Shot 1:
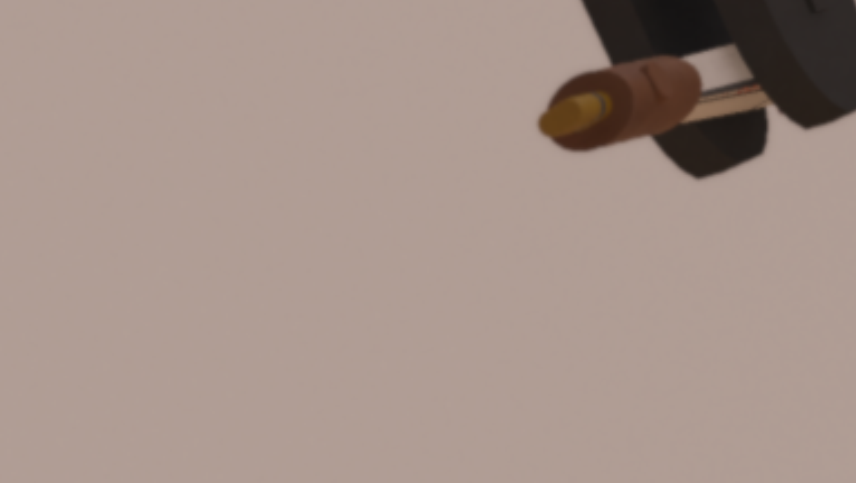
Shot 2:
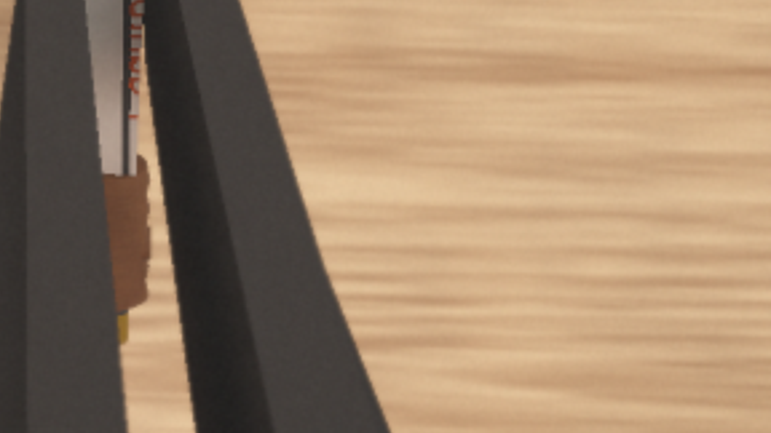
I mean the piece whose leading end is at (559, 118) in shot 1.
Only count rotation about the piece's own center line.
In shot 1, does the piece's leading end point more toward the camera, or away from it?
Toward
